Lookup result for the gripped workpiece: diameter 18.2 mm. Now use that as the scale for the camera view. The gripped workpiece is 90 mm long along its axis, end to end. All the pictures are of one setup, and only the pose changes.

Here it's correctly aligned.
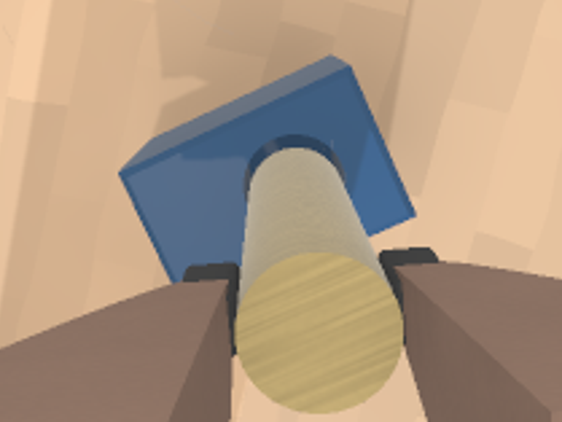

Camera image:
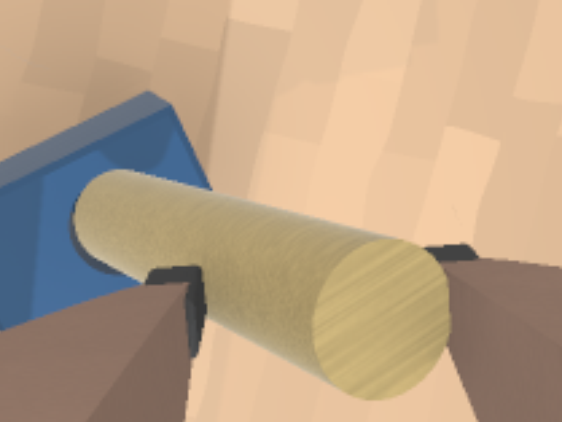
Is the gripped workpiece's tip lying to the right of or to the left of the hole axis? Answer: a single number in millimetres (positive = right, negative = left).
-0.7
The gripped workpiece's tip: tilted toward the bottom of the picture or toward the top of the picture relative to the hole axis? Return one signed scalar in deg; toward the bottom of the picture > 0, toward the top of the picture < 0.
2
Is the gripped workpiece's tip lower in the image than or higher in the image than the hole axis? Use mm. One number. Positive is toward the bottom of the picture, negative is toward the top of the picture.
-4.1
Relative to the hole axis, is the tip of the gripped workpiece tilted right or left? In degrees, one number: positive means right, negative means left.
-16
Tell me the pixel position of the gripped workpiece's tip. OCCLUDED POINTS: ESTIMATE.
[120, 217]
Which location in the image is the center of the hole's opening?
[120, 225]
